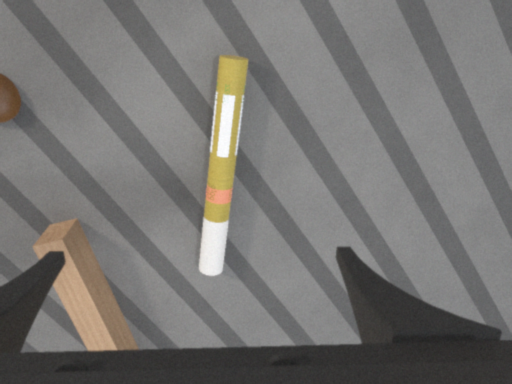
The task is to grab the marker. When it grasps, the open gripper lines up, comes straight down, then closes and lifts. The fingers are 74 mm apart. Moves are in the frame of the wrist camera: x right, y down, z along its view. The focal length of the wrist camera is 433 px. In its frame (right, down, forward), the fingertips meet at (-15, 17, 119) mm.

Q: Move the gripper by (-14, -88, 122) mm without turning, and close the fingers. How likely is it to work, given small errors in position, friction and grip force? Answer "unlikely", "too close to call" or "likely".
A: likely

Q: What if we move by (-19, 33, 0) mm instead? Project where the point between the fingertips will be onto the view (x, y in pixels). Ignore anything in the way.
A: (134, 374)

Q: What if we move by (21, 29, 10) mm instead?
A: (275, 348)

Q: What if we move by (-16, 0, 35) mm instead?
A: (168, 239)

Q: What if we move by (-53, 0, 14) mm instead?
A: (33, 247)

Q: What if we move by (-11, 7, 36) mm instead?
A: (182, 260)

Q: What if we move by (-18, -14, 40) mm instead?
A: (167, 199)
